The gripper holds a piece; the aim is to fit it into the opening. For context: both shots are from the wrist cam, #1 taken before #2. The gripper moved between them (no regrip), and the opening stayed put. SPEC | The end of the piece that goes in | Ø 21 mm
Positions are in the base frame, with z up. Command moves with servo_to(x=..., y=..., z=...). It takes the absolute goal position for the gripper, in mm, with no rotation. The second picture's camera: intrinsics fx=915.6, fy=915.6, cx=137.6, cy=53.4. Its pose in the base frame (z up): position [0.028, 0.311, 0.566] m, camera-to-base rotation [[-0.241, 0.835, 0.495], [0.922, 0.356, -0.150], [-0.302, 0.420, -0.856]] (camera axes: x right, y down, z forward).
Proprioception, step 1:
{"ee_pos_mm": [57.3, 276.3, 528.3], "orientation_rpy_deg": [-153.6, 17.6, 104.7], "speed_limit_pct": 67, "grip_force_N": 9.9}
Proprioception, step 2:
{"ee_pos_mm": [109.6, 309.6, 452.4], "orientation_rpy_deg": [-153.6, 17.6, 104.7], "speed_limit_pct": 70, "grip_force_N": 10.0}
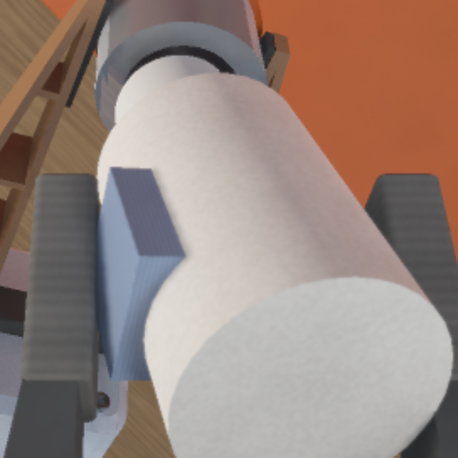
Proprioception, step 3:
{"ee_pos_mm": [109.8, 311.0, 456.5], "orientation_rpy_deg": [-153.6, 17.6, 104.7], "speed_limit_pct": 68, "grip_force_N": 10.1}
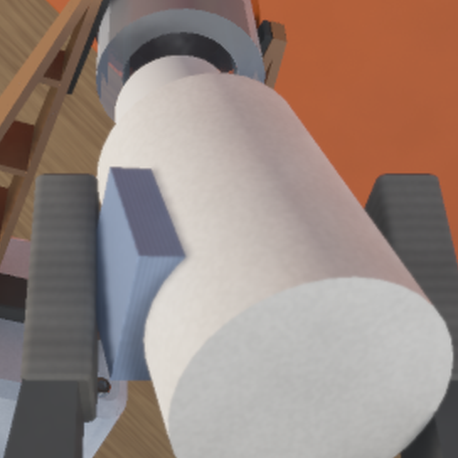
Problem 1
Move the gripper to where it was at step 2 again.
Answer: servo_to(x=109.6, y=309.6, z=452.4)

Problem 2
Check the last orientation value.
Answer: [-153.6, 17.6, 104.7]
